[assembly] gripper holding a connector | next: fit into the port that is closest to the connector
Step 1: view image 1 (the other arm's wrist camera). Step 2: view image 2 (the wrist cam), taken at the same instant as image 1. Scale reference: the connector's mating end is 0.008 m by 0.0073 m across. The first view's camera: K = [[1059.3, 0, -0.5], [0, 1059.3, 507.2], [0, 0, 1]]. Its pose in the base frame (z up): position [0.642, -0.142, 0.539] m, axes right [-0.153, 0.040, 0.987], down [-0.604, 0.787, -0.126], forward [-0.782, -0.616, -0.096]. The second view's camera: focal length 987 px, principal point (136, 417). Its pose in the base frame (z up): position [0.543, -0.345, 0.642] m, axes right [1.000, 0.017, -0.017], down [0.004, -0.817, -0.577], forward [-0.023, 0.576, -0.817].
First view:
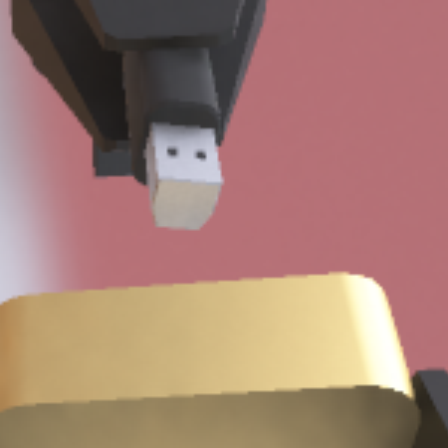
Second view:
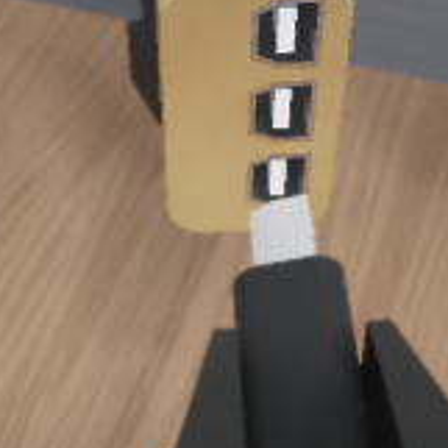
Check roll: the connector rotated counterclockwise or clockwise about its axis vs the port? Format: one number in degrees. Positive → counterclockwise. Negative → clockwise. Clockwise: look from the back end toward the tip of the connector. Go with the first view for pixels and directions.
12
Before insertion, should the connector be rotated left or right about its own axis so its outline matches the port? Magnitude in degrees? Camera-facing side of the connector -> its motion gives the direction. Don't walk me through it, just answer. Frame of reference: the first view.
left, 12°
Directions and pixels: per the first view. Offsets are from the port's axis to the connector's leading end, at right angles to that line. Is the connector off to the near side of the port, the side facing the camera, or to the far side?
far
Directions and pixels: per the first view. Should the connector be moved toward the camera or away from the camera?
toward the camera
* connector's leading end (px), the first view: (183, 205)
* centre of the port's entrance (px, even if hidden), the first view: (189, 341)
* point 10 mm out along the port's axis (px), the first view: (182, 280)
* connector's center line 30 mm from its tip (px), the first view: (165, 74)
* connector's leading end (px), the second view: (282, 223)
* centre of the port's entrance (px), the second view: (282, 112)
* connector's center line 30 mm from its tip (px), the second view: (302, 405)
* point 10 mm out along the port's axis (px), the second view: (287, 154)
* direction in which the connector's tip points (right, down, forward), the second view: [0.02, -0.78, 0.63]
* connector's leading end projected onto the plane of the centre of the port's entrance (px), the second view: (268, 103)
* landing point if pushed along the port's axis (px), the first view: (202, 354)
